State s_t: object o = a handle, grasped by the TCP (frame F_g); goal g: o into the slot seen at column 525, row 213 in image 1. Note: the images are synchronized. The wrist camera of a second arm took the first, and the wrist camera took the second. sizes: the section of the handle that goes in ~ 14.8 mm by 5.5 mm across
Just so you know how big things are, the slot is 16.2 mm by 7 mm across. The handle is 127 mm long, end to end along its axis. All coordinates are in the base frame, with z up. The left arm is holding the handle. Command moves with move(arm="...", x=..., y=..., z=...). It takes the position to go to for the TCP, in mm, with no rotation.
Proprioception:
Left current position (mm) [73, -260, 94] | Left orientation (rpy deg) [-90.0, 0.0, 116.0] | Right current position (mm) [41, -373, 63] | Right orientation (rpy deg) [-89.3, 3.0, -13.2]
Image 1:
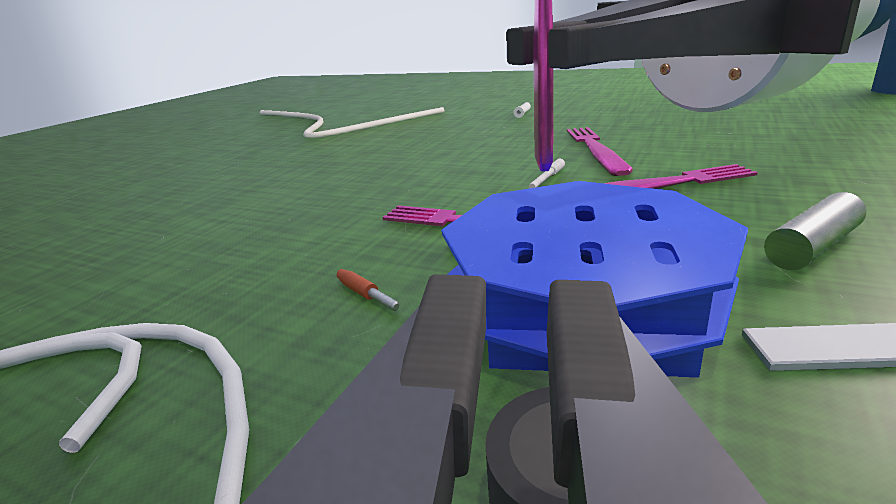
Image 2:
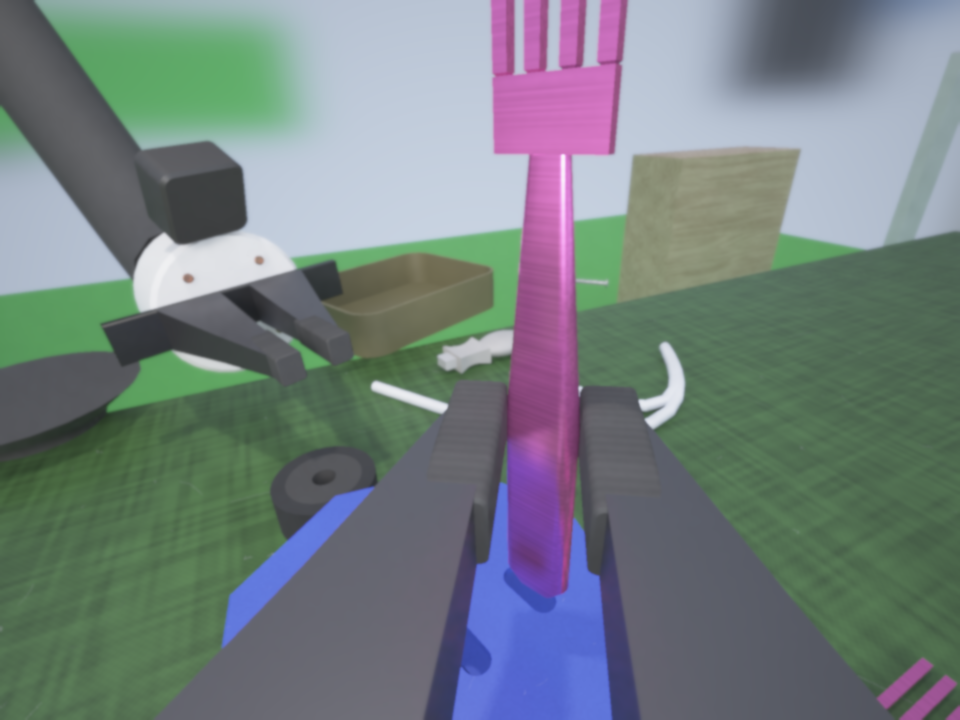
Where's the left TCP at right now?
[73, -260, 94]
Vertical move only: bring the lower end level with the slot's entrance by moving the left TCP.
move(arm="left", x=73, y=-260, z=79)
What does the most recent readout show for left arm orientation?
[-90.0, 0.0, 116.0]
